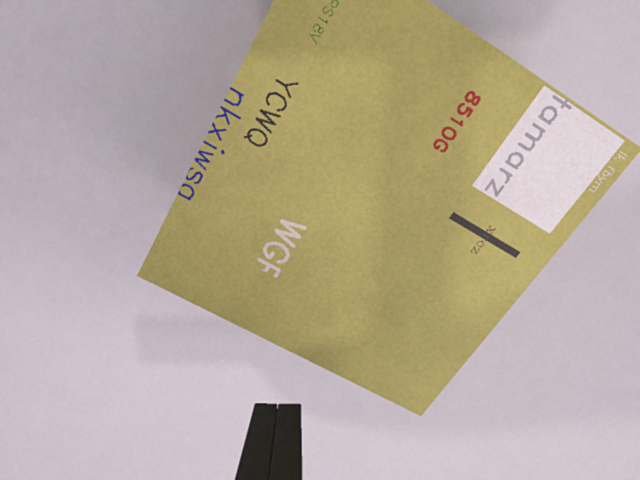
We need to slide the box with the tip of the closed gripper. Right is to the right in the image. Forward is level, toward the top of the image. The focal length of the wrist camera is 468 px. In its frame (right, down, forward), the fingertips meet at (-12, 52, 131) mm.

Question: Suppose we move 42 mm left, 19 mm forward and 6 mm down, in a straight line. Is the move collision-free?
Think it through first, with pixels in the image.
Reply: Path of the gripper's tip: (278, 424) to (127, 353)
Height above the table: 42 mm to 36 mm
Nothing is in the way.
Answer: Yes.
